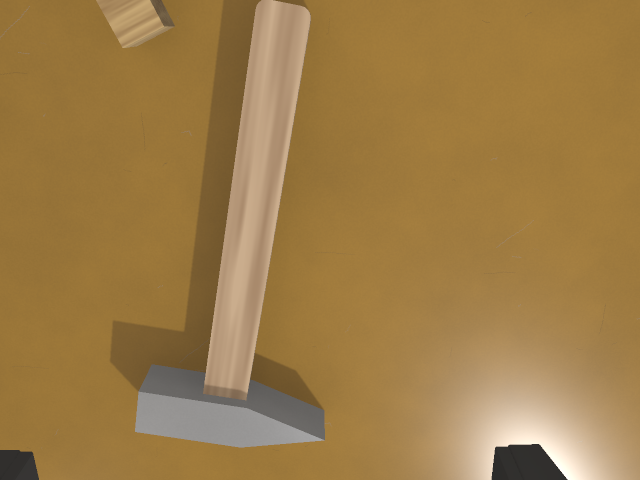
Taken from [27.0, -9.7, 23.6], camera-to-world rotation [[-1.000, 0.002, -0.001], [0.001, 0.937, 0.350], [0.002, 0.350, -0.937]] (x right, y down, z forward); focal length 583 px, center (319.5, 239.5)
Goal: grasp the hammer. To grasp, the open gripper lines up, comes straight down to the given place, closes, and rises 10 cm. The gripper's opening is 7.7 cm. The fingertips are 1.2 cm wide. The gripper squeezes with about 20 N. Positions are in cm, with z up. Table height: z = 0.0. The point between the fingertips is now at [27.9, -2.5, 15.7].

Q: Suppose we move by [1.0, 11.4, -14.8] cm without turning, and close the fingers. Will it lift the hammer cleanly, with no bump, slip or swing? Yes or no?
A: No

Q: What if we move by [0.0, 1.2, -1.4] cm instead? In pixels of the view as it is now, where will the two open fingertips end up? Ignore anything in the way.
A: [82, 475] and [465, 471]
